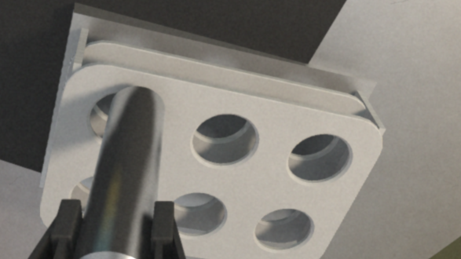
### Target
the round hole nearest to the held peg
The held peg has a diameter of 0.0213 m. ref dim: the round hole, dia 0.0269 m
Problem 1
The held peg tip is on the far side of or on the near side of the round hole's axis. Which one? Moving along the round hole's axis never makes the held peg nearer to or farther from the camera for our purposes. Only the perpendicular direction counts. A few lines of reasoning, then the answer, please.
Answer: Leading end at (138, 106), round hole at (123, 122)
Gap along the axis ≈ 3.2 mm
Pushed straight in, it lands at (138, 102)
Its miss has a component of 20.5 px to the near side
Scale that way ≈ 2.09 px/mm
Offset = 20.5 / 2.09 = 9.8 mm
=> Near side
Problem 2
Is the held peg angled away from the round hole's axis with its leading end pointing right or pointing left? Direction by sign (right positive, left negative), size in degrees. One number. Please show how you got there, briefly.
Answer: Leading end at (138, 106)
50 mm back along its center line: (124, 193)
If it were straight, that would be at (136, 193)
The difference has a component of 12.4 px left
At about 3.19 px/mm, that's 12.4 / 3.19 = 3.9 mm
Its back end leans asin(3.9 / 50) = 4° that way, so its leading end points right
=> 4
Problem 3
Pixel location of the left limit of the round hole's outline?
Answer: (89, 120)
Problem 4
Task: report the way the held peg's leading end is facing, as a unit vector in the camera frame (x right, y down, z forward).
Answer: [0.02, -0.52, 0.85]
